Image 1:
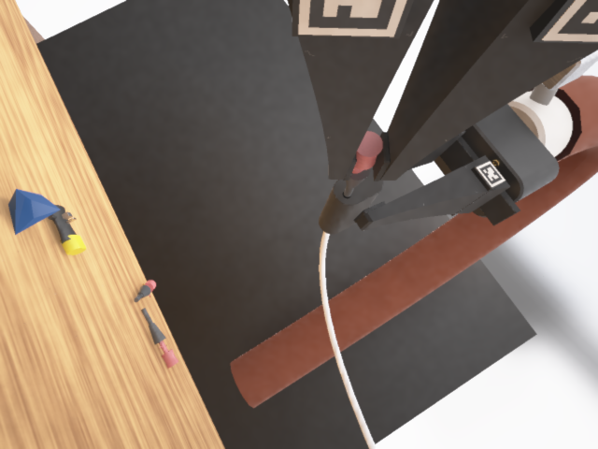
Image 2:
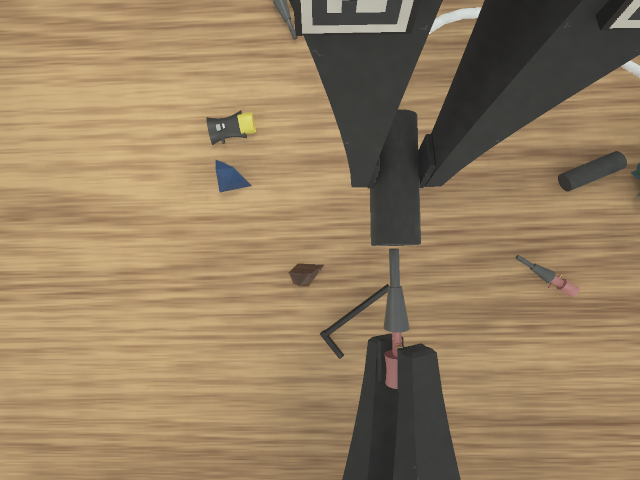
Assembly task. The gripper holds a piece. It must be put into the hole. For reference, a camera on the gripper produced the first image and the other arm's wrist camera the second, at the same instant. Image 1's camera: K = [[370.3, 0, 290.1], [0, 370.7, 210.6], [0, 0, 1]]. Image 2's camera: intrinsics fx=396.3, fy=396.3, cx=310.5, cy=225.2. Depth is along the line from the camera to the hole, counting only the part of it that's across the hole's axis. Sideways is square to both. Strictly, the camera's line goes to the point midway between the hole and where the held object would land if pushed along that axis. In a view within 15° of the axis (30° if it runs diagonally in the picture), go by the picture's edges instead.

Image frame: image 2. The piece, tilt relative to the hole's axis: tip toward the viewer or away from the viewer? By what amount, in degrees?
8° toward
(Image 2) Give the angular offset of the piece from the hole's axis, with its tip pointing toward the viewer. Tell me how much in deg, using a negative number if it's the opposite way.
+8
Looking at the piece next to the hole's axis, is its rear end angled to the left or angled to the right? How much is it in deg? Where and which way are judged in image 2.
0°
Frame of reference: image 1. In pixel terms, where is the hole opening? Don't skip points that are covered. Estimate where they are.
(346, 194)
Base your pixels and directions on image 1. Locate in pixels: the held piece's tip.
(347, 193)
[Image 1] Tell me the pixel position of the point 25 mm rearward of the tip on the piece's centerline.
(356, 173)
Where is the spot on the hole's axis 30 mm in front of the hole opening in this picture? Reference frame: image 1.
(363, 164)
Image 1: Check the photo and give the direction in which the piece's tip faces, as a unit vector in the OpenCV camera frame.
[0.01, 0.28, 0.96]
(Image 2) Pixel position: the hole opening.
(393, 245)
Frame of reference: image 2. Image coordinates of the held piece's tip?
(393, 248)
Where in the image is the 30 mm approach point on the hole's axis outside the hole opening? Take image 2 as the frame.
(395, 326)
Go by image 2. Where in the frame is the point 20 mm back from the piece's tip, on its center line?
(395, 301)
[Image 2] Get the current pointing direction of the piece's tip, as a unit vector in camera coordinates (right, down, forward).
[-0.04, -1.00, -0.06]
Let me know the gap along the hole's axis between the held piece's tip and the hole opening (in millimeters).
1.2
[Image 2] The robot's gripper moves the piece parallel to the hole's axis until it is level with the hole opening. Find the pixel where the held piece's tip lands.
(393, 245)
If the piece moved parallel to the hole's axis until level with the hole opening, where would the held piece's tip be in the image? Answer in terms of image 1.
(346, 194)
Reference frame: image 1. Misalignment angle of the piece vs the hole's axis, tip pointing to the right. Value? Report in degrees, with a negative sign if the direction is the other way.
+2
